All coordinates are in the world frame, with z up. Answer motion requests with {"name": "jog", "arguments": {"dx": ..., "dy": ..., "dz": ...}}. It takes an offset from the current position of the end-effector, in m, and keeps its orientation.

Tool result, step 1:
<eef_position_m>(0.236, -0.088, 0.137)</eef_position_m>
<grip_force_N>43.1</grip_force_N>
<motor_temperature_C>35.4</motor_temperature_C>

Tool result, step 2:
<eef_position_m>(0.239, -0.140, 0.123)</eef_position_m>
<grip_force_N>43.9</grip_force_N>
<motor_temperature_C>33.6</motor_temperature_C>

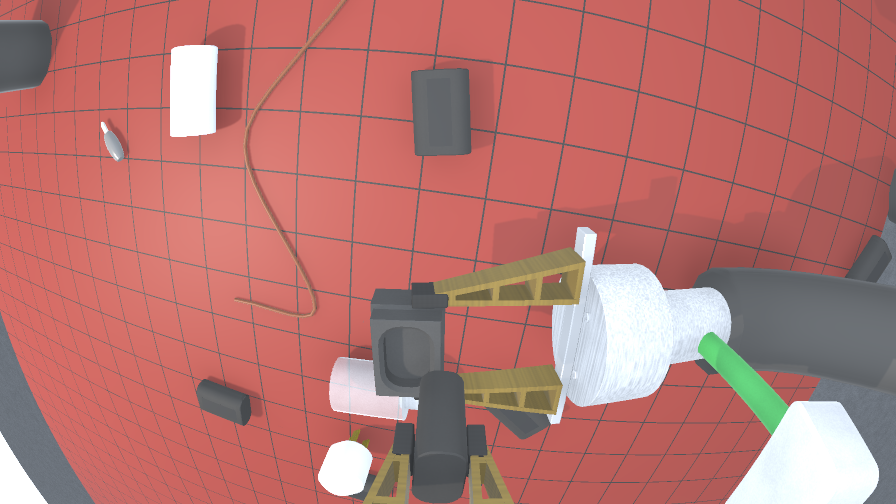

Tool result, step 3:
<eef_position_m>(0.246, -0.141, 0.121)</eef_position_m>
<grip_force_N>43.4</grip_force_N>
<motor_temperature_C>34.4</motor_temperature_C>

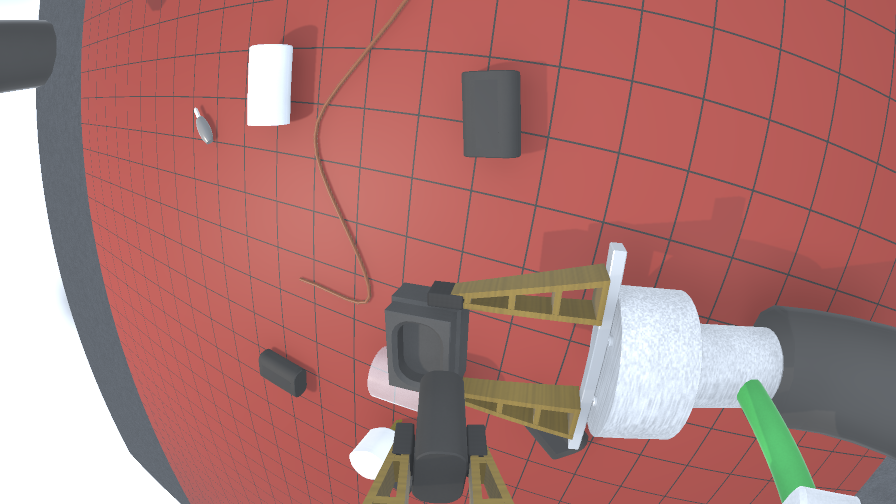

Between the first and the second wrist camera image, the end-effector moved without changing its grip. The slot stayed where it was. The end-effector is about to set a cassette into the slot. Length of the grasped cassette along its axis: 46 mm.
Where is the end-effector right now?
(0.246, -0.141, 0.121)
